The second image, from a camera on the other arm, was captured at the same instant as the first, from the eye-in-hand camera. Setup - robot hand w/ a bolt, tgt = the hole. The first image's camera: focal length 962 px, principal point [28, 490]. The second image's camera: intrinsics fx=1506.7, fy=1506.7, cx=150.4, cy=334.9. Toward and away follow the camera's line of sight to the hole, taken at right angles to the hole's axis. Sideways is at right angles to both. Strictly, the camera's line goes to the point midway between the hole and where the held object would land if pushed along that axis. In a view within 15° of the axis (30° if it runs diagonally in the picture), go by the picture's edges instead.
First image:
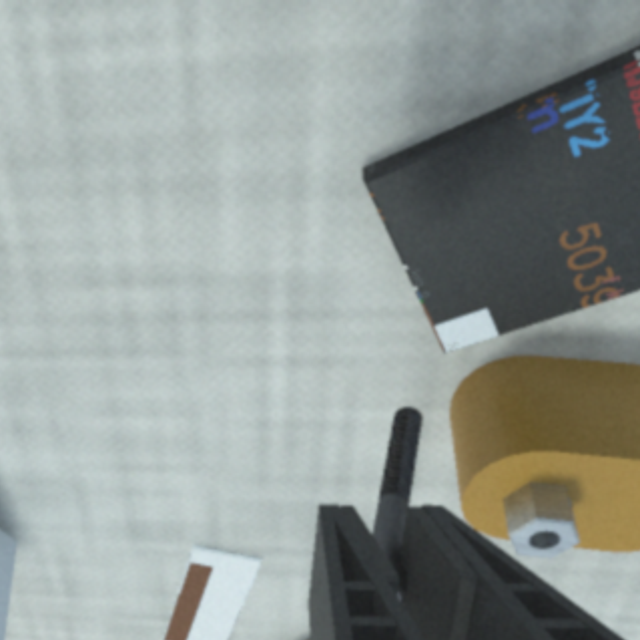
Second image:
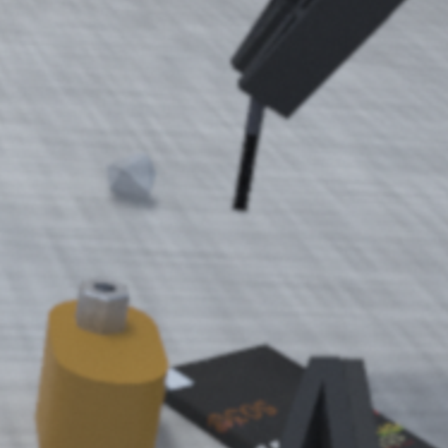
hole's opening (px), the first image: [544, 540]
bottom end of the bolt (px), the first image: [408, 416]
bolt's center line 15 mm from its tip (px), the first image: [395, 489]
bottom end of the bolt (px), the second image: [239, 210]
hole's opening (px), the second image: [105, 287]
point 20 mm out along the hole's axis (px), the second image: [118, 197]
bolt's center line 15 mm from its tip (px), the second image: [250, 145]
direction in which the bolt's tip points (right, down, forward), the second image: [-0.15, 0.95, 0.26]
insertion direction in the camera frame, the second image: [-0.15, 0.89, 0.42]
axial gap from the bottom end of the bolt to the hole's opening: 8 mm
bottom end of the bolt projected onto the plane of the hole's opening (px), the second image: [233, 244]
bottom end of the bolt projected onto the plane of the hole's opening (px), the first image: [404, 376]

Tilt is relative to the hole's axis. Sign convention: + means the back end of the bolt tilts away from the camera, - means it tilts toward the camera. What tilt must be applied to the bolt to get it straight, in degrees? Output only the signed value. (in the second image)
-10

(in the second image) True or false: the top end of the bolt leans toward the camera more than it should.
False

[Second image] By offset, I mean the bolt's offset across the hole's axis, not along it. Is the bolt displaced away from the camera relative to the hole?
Yes

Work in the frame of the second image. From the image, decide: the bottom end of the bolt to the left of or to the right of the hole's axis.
right

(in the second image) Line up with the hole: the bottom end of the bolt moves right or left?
left

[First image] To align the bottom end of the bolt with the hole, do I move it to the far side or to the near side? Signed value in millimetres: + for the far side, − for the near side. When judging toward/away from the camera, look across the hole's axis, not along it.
42

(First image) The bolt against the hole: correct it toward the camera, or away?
away
